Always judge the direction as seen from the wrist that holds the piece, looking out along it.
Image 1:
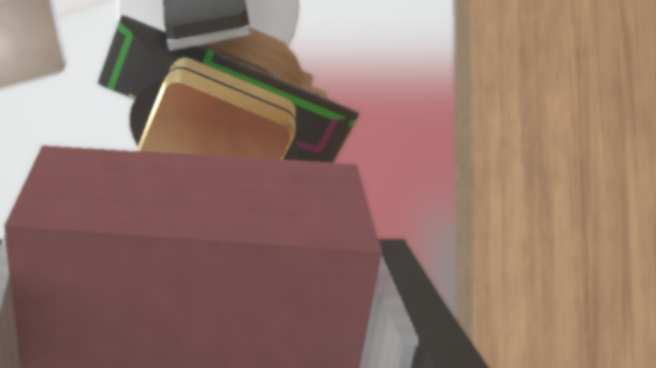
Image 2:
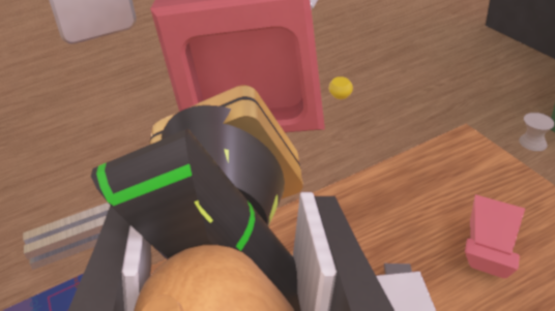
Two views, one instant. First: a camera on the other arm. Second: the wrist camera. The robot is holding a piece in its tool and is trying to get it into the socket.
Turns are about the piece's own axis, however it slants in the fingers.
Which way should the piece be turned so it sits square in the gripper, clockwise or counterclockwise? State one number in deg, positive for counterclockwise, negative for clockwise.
-32

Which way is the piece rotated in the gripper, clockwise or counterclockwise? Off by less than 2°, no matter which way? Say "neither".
Counterclockwise
